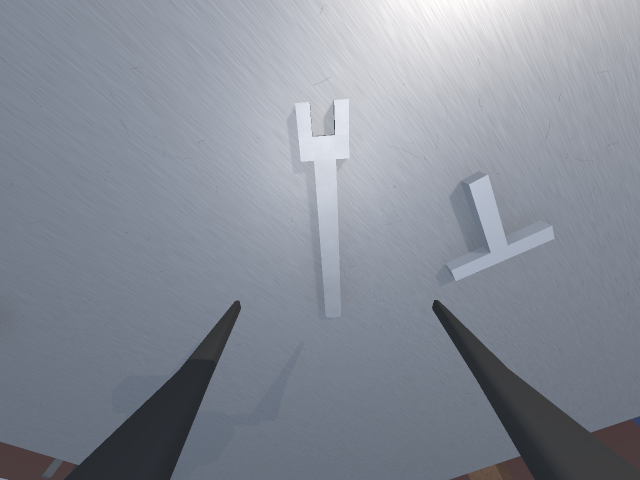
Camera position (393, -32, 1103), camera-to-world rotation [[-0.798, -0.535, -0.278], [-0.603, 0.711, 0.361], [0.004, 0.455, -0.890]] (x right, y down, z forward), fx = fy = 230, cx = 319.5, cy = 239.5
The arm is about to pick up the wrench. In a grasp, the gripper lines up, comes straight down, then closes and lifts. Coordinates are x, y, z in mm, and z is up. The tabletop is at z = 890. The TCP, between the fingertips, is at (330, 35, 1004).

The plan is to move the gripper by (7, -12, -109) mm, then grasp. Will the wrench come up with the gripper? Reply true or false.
true

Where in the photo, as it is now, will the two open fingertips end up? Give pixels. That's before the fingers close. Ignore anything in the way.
(274, 213) and (388, 213)

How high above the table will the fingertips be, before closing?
6 mm

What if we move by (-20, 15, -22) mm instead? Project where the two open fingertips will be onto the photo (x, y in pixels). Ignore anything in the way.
(266, 308) and (421, 307)

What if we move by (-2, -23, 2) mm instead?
(264, 282) and (471, 282)
